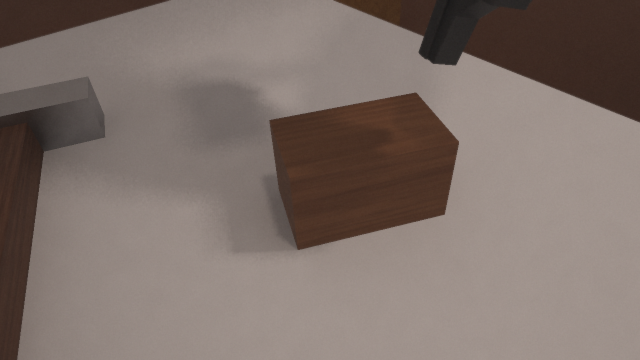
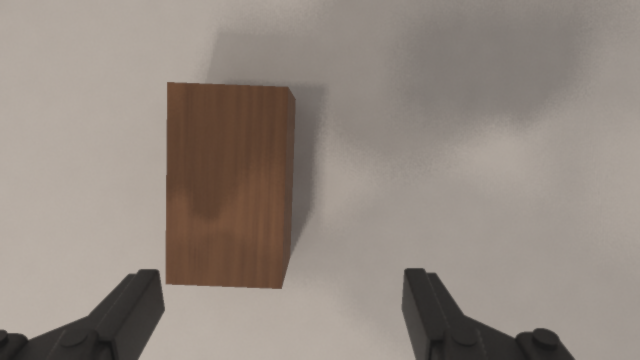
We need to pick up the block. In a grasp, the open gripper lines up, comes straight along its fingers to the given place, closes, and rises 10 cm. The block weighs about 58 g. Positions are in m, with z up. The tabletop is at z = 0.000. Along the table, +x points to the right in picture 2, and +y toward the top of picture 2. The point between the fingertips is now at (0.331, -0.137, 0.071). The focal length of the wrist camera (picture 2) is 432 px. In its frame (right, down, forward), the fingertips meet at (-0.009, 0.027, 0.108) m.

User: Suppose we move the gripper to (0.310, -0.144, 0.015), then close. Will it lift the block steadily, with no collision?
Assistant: Yes
